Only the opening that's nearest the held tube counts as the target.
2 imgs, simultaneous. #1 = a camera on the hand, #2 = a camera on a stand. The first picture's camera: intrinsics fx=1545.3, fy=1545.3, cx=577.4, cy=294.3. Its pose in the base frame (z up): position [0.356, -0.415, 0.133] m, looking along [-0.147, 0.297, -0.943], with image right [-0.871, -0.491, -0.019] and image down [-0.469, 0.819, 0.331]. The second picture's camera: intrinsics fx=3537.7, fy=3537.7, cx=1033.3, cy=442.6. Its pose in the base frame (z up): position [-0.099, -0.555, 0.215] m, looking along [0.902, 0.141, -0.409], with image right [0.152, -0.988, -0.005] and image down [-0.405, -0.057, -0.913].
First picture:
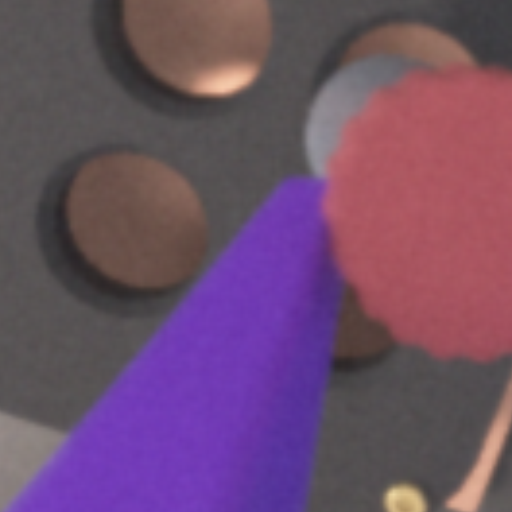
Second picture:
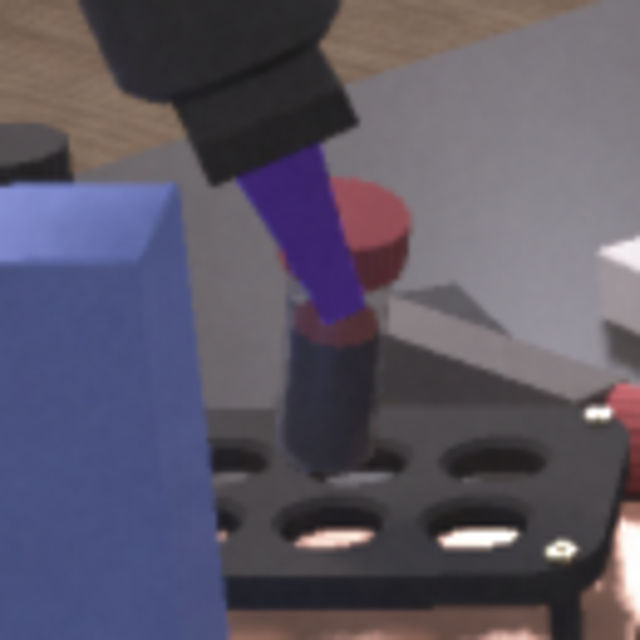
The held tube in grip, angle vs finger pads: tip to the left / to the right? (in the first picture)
Left
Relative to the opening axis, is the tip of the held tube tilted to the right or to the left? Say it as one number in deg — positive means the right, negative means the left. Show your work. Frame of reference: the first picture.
Tip at (389, 136)
30 mm back along its center line: (447, 188)
If it were straight, that would be at (331, 238)
The difference has a component of 115.1 px to the right
At about 14.34 px/mm, that's 115.1 / 14.34 = 8.0 mm
Its back end leans asin(8.0 / 30) = 15° that way, so its tip points to the left
Answer: -15
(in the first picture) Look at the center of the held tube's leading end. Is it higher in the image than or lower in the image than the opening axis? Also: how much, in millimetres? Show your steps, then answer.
Tip at (389, 136), opening at (405, 107)
Gap along the axis ≈ 11.6 mm
Pushed straight in, it lands at (405, 108)
Its miss has a component of 1.2 px toward the bottom of the picture
Scale that way ≈ 10.37 px/mm
Offset = 1.2 / 10.37 = 0.1 mm
Answer: Lower, 0.1 mm
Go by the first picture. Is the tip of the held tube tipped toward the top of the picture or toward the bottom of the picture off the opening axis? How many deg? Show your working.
Tip at (389, 136)
30 mm back along its center line: (447, 188)
If it were straight, that would be at (331, 238)
The difference has a component of 44.7 px toward the top of the picture
At about 13.83 px/mm, that's 44.7 / 13.83 = 3.2 mm
Its back end leans asin(3.2 / 30) = 6° that way, so its tip points toward the bottom of the picture
Answer: Down, 6°
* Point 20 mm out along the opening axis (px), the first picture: (375, 159)
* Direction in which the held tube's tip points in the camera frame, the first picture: [-0.25, -0.22, 0.94]
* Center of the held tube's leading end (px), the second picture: (324, 449)
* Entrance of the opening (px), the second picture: (332, 519)
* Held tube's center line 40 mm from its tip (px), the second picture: (345, 226)
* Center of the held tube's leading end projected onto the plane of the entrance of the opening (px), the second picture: (331, 519)
